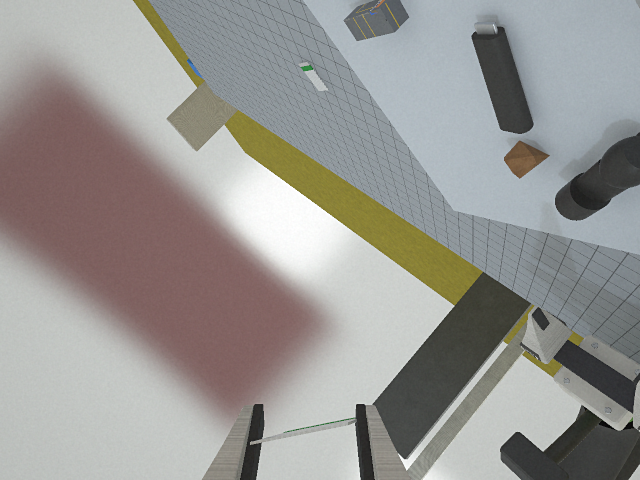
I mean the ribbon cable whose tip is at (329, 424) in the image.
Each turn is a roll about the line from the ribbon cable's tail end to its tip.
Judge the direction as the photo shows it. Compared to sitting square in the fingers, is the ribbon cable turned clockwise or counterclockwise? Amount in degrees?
Counterclockwise, 11°
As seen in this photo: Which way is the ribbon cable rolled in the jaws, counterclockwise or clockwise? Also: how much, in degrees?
Counterclockwise, 11°
